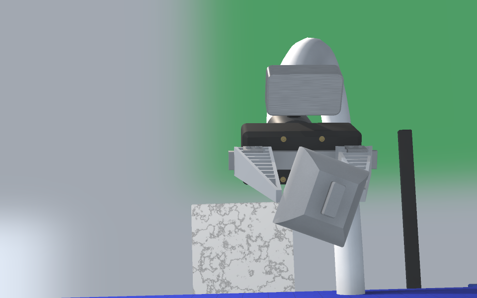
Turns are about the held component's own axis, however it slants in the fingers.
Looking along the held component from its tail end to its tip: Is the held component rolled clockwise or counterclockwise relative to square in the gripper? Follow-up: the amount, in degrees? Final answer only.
20.3 degrees counterclockwise
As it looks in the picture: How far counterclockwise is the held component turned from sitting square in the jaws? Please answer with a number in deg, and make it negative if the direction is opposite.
-20.3
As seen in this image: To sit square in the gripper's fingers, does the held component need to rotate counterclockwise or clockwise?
Counterclockwise
